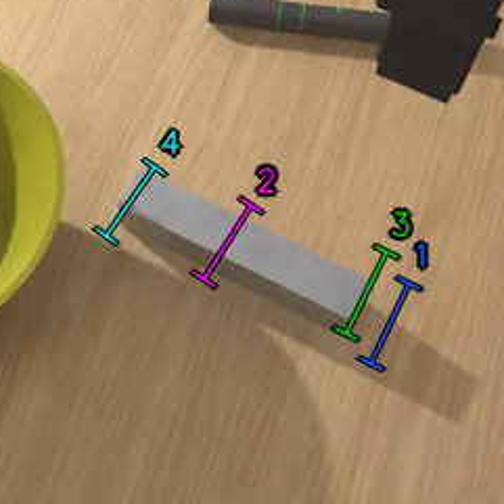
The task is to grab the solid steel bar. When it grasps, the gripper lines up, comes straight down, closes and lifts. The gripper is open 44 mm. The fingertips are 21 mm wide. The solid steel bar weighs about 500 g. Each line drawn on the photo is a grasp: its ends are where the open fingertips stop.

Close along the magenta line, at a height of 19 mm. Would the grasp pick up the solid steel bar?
Yes.
